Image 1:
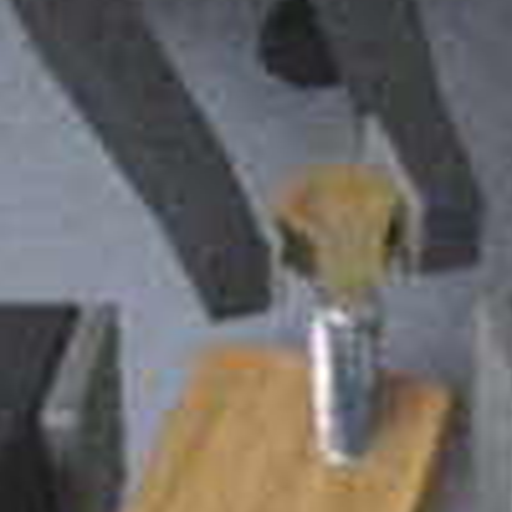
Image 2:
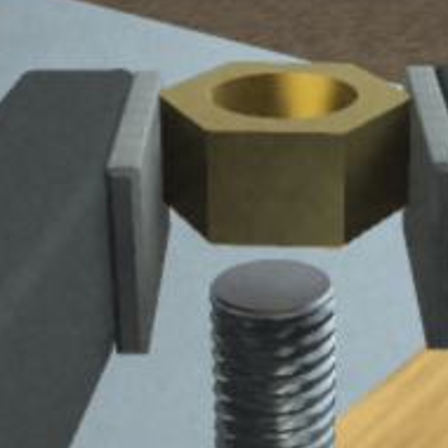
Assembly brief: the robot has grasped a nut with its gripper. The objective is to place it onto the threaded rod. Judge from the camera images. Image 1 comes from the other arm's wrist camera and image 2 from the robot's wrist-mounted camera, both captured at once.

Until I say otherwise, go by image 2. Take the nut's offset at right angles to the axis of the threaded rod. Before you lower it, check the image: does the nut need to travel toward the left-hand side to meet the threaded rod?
Yes
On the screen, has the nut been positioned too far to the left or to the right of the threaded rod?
It has been positioned too far to the right.
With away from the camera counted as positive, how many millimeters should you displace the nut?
2.4 mm
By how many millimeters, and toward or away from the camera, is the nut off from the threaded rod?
2.4 mm toward the camera.
